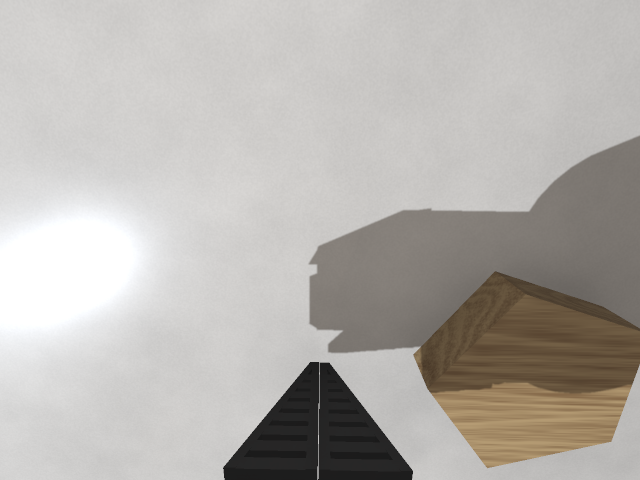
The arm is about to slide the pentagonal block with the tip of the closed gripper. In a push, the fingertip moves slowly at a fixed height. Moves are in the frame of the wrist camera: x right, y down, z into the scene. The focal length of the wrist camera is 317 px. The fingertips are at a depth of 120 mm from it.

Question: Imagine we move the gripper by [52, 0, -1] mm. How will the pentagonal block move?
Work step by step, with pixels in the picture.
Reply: The push goes from [319, 366] to [458, 366].
In the picture, it goes mostly right.
The center of mass is at [523, 371]. Projected to the push's height, it's at [520, 368].
The push's line passes through the center of mass.
Pushing right, through the center of mass, slides it with almost no turn.
Answer: It slides along with almost no turn.

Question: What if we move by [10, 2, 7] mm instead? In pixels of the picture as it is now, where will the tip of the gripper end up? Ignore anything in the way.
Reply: [343, 364]
